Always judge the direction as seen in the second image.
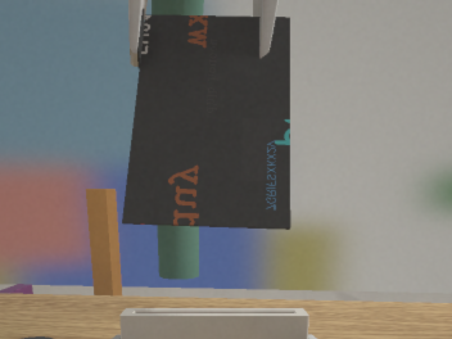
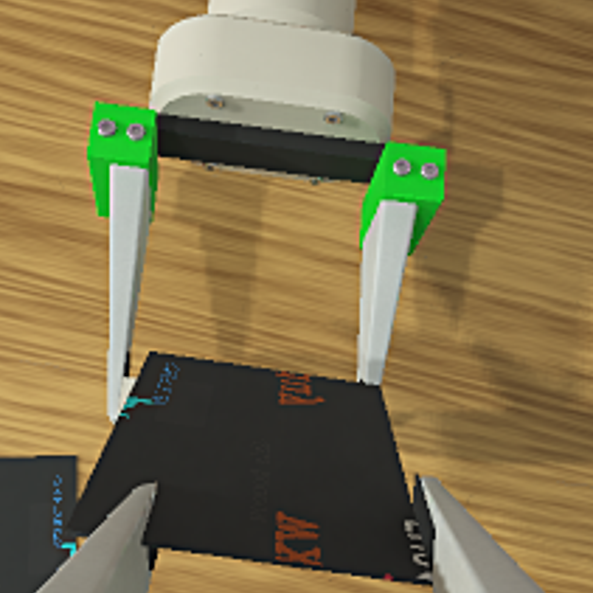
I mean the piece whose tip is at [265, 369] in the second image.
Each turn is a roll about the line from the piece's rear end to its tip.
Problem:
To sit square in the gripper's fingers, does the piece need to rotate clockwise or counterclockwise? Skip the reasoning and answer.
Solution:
Counterclockwise
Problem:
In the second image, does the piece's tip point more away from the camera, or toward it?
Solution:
Away
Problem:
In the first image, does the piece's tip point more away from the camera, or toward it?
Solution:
Toward
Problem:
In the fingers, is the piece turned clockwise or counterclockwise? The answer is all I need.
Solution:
Clockwise
